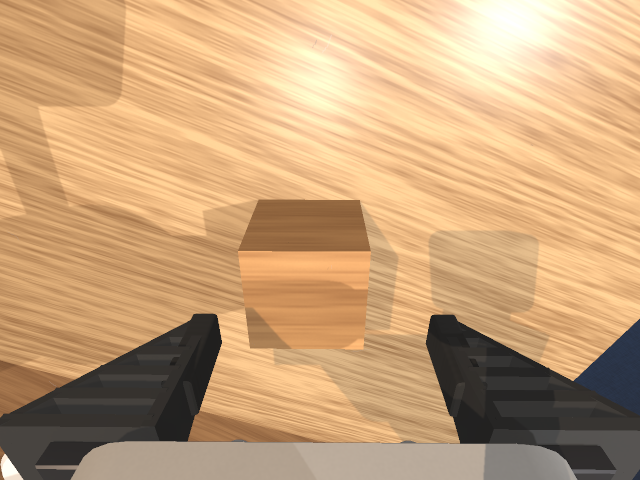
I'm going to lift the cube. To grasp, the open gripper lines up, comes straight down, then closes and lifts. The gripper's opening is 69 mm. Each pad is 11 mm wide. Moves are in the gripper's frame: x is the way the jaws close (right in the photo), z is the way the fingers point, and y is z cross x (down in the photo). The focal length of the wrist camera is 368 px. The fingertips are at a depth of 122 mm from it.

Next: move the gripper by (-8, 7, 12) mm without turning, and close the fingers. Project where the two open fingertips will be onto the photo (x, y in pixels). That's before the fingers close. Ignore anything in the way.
(209, 321) and (395, 321)

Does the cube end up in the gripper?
No.

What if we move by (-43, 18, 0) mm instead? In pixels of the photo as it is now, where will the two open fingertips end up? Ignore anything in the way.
(108, 366) and (300, 367)

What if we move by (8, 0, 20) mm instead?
(253, 292) and (435, 292)
